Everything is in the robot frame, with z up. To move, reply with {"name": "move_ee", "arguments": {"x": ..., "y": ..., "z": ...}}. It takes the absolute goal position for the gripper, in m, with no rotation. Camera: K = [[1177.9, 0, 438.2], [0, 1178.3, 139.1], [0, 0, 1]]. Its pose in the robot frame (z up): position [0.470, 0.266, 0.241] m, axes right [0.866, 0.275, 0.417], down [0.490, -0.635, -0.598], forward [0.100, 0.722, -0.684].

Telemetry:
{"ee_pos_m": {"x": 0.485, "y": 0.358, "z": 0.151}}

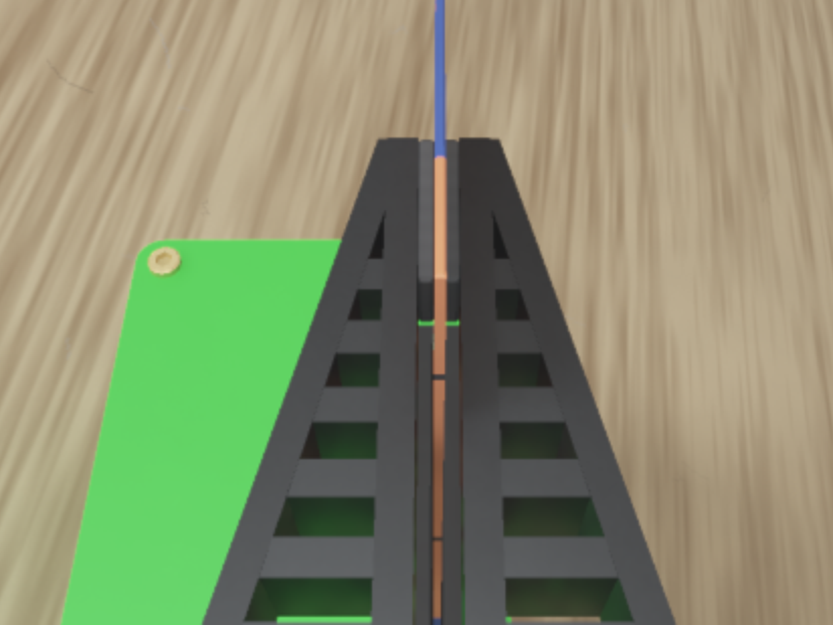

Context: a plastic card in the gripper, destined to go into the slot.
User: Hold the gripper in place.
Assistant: {"name": "move_ee", "arguments": {"x": 0.485, "y": 0.358, "z": 0.151}}

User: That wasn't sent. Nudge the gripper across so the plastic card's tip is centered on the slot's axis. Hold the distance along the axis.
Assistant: {"name": "move_ee", "arguments": {"x": 0.485, "y": 0.358, "z": 0.151}}
